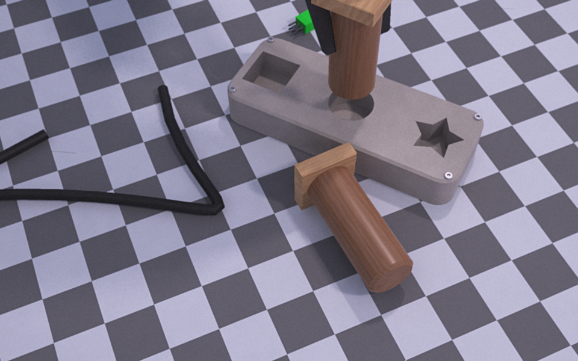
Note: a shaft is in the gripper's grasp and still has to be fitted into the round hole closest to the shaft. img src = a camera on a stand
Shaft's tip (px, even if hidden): (351, 83)
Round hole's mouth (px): (351, 103)
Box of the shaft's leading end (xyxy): [331, 68, 371, 98]
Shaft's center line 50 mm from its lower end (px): (355, 21)
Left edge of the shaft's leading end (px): (331, 82)
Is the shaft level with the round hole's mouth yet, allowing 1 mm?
No
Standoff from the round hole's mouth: 15.9 mm
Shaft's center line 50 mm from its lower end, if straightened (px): (357, 19)
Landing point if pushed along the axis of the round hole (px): (349, 101)
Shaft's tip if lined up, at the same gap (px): (352, 85)
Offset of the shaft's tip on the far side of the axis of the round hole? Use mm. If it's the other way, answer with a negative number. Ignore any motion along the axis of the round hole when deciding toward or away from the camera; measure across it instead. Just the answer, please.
1.0
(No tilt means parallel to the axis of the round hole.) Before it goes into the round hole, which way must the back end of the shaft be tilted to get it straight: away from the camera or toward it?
The back end must be tilted 1.9° away from the camera.
